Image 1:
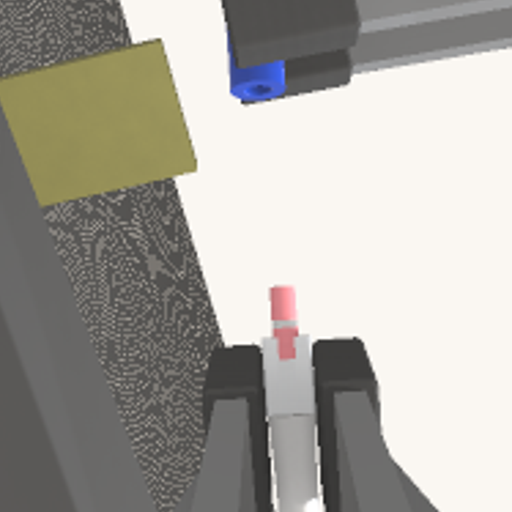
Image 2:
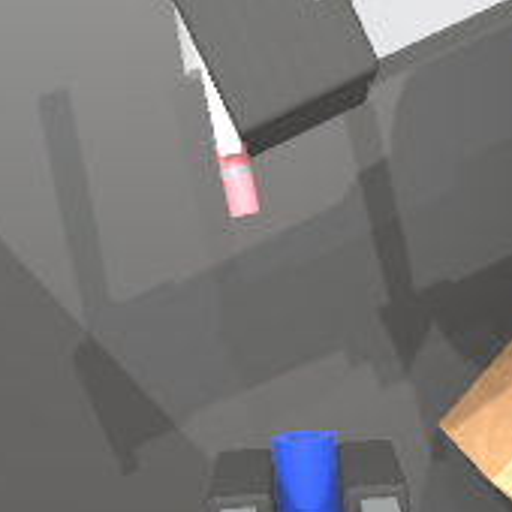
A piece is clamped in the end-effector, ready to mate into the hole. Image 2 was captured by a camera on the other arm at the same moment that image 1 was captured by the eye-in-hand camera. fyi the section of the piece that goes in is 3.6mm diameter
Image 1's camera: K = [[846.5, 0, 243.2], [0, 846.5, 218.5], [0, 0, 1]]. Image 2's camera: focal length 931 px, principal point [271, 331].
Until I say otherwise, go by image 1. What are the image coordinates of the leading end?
[281, 286]

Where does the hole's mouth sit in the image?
[258, 90]

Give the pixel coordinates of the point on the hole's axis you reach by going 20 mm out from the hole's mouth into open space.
[267, 225]

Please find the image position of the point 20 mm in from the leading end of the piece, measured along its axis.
[292, 427]

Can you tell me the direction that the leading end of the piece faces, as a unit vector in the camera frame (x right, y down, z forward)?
[-0.07, -1.00, 0.07]

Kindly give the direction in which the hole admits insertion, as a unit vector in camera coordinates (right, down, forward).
[-0.06, -0.98, 0.21]

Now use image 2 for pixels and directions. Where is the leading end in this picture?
[245, 215]

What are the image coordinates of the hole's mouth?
[303, 436]

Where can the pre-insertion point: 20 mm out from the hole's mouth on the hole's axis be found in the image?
[290, 277]

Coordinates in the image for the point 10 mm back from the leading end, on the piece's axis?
[227, 134]

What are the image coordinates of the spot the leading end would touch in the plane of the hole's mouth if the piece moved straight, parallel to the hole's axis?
[263, 441]

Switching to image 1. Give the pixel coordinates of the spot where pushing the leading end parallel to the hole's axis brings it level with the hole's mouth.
[268, 101]

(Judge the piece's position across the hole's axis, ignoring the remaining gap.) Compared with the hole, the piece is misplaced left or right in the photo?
Right

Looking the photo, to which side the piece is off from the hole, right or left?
Right

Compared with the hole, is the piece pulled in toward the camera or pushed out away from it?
Pushed out

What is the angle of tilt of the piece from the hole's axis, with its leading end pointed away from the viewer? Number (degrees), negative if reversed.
-8

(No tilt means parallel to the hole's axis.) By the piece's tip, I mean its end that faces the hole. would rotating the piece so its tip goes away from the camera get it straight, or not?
yes

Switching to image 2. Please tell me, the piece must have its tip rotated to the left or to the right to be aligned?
To the left.

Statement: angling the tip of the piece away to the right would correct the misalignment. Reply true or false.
false

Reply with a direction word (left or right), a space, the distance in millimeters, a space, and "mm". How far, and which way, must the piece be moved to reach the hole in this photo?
right 5.0 mm

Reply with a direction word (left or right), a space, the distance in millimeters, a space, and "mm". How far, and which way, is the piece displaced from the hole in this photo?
left 5.0 mm
